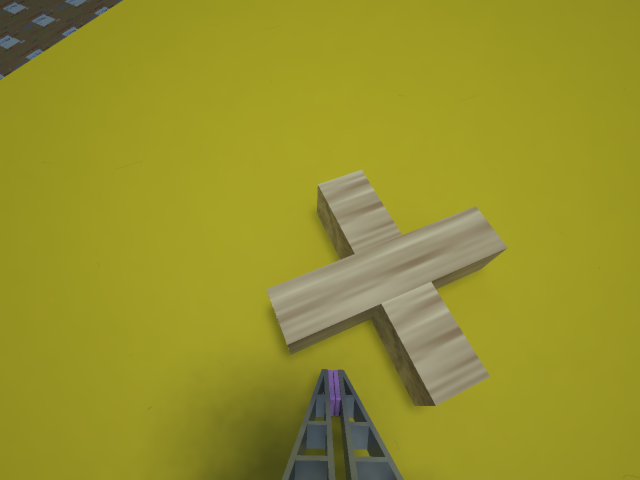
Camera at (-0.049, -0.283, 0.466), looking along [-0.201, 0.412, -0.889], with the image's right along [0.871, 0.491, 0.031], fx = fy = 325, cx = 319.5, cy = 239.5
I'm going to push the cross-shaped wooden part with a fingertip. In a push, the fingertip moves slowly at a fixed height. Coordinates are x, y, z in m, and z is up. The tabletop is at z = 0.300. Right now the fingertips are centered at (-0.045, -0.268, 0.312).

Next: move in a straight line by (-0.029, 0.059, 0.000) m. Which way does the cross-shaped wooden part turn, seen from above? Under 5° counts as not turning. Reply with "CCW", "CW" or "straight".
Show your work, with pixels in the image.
The push goes from (332, 377) to (338, 243).
In the image, it goes mostly up.
The center of mass is at (385, 278).
The push's line passes left of the center of mass.
Pushing up, left of the center of mass, turns it clockwise.
Answer: CW

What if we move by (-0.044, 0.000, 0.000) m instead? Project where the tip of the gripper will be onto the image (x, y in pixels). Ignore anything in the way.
(249, 327)

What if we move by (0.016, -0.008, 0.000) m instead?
(356, 416)
